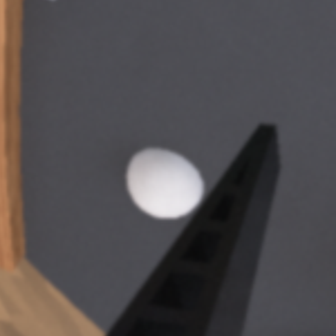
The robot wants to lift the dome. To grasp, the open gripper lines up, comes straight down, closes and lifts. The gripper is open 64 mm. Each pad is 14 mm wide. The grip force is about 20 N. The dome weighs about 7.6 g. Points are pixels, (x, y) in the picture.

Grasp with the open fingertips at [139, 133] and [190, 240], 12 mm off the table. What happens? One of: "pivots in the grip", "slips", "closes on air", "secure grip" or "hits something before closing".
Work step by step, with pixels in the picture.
Way in: clear.
The fingers overlap it by 6 mm from their tips.
They meet a corner or a slope.
That's too steep for friction to hold.
Answer: slips
